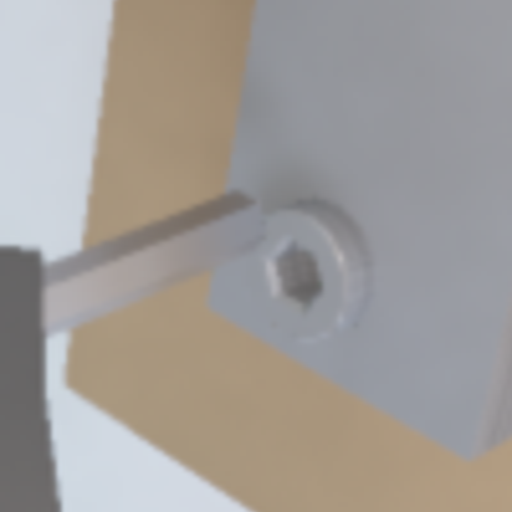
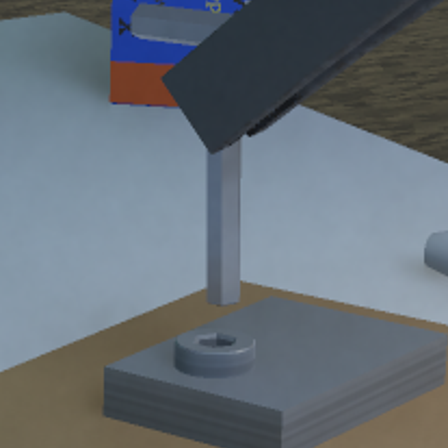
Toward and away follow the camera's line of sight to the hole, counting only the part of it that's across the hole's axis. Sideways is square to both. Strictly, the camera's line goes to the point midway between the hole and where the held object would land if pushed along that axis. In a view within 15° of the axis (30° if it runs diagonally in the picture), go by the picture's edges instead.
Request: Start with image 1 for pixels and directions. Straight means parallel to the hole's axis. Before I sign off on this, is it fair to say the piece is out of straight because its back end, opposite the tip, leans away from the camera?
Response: Yes

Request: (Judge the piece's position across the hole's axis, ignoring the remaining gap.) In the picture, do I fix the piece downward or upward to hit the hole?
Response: Fix it downward in the picture.

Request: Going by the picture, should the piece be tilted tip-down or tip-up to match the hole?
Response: tip-down

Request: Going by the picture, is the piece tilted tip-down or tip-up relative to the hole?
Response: tip-up
